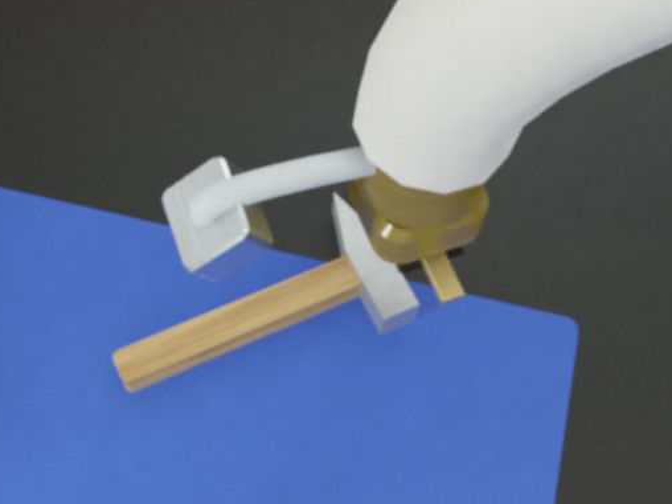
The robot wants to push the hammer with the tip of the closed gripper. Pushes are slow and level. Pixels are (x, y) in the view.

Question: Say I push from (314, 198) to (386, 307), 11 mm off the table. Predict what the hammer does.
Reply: It slides along with almost no turn.
